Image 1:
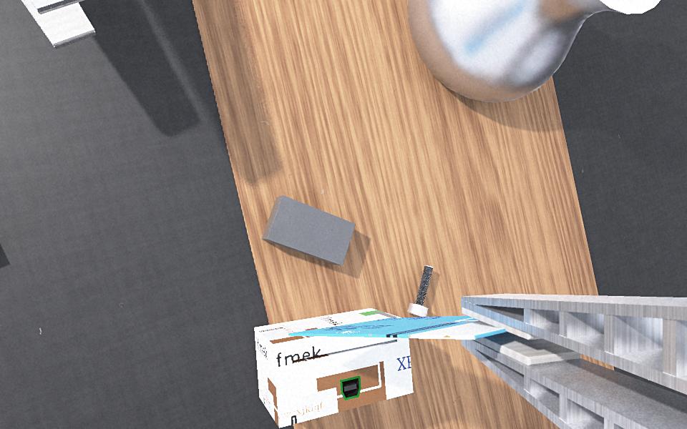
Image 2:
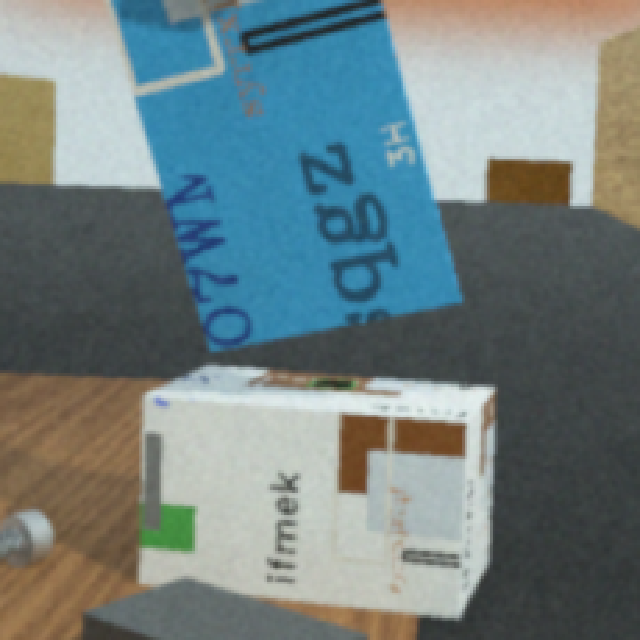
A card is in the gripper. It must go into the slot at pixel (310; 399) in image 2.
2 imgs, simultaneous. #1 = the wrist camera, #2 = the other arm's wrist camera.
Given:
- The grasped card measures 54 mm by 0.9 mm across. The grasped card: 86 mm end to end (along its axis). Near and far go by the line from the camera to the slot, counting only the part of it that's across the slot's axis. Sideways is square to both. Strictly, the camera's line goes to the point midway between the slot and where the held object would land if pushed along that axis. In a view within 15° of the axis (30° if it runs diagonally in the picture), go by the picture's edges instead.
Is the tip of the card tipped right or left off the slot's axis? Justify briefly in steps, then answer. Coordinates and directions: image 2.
Tip at (333, 328)
50 mm back along its center line: (263, 81)
If it were straight, that would be at (341, 73)
The difference has a component of 78.1 px left
At about 5.24 px/mm, that's 78.1 / 5.24 = 14.9 mm
Its rear end leans asin(14.9 / 50) = 17° that way, so its tip points right
Answer: Right

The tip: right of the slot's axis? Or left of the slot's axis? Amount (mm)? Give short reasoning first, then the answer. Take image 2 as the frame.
Tip at (333, 328), slot at (310, 399)
Gap along the axis ≈ 18.3 mm
Pushed straight in, it lands at (330, 419)
Its miss has a component of 20.1 px right
Scale that way ≈ 4.89 px/mm
Offset = 20.1 / 4.89 = 4.1 mm
Answer: 4.1 mm right

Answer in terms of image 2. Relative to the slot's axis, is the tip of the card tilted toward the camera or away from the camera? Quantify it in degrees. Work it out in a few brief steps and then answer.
If it were straight, the card would be seen about 81° from end-on
It's seen about 78° from end-on
Its rear end leans 81 - 78 = 3° toward the camera, so its tip points away from the camera
Answer: 3° away

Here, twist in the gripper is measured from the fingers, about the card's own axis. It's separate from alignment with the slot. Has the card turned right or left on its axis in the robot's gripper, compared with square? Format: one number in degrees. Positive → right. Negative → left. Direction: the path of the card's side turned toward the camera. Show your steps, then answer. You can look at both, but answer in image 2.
Across its tip, its midline runs from (217, 350) to (454, 303)
Square in the fingers, that would run from (215, 352) to (455, 302)
So it's rolled about 2° left
Answer: -2

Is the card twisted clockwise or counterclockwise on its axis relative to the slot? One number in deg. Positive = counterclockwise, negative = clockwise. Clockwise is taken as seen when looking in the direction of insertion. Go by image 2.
-4

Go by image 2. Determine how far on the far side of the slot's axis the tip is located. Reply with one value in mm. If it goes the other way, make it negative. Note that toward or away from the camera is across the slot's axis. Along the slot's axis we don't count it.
-18.4

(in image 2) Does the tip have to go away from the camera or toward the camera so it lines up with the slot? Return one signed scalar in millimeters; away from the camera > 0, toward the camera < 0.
18.4

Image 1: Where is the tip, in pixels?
(342, 326)

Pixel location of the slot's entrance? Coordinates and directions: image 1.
(348, 351)

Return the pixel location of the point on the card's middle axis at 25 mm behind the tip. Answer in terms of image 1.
(382, 325)

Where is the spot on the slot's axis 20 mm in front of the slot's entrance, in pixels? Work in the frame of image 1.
(366, 361)

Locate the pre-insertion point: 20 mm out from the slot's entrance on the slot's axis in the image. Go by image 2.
(313, 305)

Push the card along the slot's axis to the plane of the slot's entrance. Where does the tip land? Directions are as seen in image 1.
(327, 319)

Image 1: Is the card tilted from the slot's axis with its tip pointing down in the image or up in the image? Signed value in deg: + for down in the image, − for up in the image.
15

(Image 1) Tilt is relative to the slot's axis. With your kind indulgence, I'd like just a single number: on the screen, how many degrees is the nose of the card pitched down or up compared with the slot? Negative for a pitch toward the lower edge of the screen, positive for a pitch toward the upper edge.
-15°
